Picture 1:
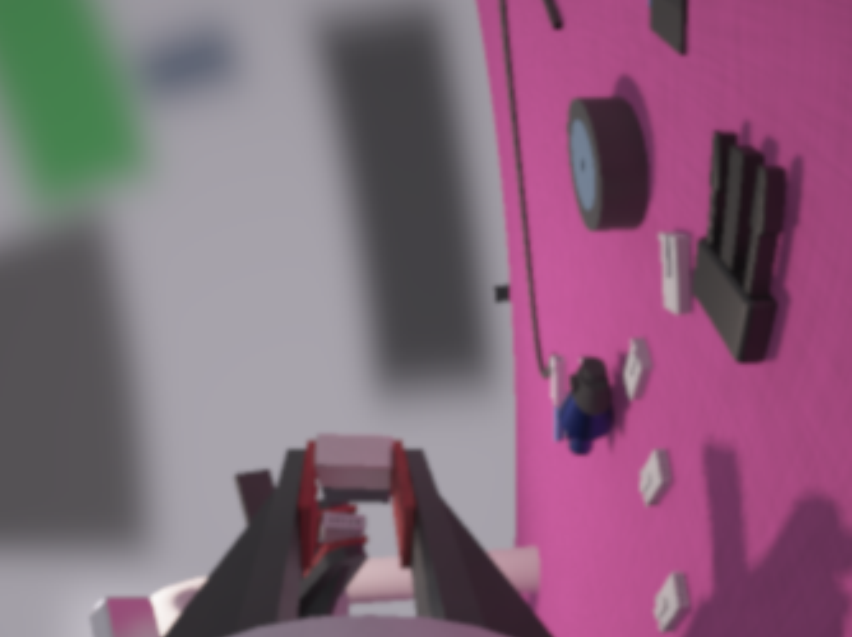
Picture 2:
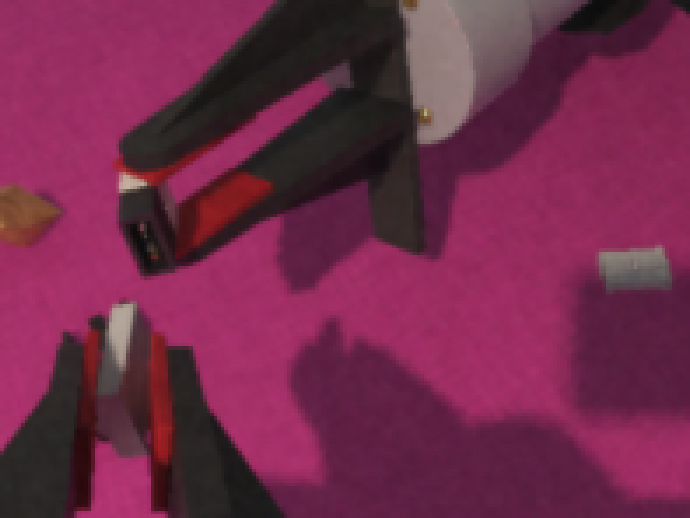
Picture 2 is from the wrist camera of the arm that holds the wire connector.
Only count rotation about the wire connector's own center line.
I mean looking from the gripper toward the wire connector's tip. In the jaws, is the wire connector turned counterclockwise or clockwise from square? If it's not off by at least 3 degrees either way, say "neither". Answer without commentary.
counterclockwise

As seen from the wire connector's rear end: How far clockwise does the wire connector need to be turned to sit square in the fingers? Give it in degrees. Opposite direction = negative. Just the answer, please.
21

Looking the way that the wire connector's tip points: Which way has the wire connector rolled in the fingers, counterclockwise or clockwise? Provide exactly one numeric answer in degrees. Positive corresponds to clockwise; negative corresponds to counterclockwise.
-21
